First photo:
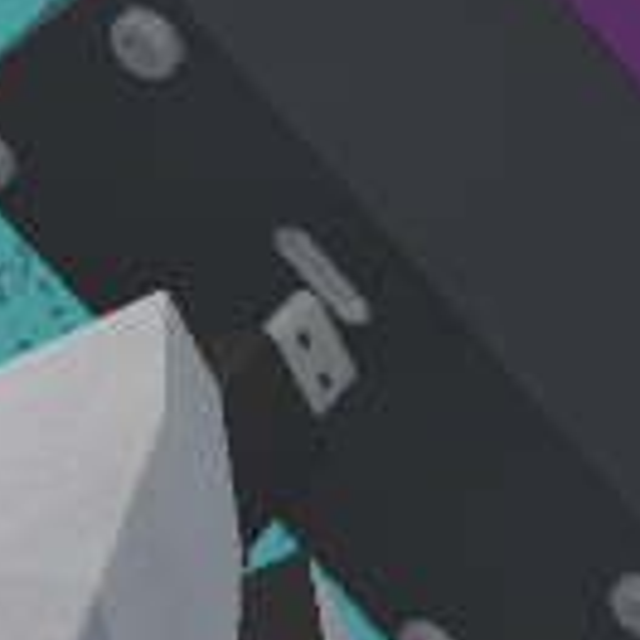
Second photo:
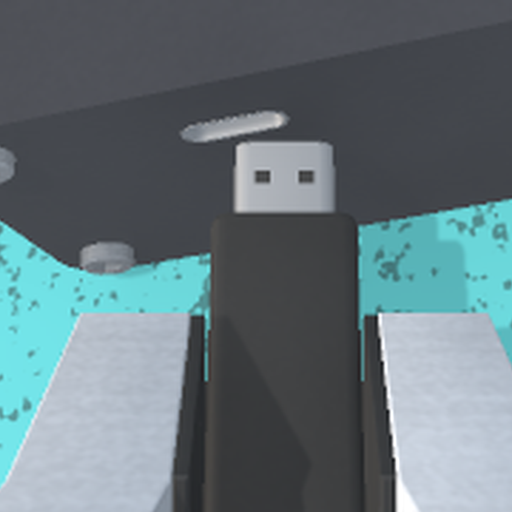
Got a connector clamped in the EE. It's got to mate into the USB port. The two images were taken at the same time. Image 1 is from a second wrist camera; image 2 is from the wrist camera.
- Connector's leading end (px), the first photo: (326,333)
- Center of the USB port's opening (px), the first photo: (322,275)
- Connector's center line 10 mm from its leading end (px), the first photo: (249,416)
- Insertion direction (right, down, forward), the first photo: [0.59, -0.60, 0.54]
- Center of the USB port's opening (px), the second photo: (234,126)
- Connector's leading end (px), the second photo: (284,146)
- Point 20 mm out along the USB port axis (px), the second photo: (247,364)
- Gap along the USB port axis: 1.7 mm
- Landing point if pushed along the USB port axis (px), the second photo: (283,127)
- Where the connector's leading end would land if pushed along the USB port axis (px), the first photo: (338,319)
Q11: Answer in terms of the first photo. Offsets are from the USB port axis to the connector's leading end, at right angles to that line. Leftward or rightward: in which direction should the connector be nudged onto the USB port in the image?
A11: Leftward
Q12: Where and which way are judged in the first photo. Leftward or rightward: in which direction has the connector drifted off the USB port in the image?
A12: Rightward
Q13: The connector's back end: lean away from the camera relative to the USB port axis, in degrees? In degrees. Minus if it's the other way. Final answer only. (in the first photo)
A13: -3
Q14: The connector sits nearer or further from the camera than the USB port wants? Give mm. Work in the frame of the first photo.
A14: Further, 3.1 mm.
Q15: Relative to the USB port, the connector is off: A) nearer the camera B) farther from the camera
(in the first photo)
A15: B
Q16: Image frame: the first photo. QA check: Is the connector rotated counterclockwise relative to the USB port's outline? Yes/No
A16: No
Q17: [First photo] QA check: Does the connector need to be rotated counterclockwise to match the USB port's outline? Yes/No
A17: Yes
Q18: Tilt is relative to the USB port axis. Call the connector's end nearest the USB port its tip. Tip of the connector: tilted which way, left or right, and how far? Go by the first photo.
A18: 3° to the right
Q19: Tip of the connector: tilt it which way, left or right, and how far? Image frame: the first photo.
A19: 3° to the left
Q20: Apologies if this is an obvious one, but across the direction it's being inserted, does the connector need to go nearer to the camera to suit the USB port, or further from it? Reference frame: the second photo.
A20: nearer
